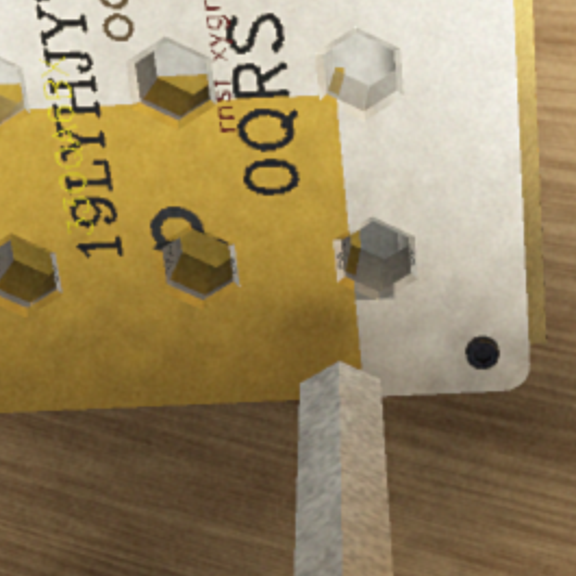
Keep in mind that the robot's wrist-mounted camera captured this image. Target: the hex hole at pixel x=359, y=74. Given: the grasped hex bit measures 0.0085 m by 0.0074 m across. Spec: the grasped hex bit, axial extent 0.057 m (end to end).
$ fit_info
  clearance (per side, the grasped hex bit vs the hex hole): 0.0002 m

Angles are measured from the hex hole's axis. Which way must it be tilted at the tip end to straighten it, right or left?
right

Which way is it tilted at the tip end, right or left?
left

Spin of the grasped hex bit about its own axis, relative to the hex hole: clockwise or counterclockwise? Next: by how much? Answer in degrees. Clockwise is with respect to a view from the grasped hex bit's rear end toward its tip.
clockwise, 2 degrees

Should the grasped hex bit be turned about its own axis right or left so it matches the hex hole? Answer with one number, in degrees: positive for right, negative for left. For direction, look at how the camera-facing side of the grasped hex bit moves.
-2

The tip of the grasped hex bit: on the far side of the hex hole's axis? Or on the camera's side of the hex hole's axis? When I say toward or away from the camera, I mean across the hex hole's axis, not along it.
far side

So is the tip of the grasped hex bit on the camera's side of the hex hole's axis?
no

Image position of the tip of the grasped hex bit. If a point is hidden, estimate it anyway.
[341, 398]

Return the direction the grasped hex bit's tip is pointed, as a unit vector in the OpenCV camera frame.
[-0.10, -0.42, 0.90]

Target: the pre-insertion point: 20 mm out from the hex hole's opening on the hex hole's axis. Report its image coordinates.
[343, 134]

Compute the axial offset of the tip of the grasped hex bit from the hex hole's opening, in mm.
36 mm

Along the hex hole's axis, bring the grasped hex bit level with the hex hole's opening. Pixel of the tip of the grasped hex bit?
[370, 244]

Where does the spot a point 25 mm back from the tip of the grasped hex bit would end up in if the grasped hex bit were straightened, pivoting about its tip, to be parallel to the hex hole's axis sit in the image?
[312, 554]
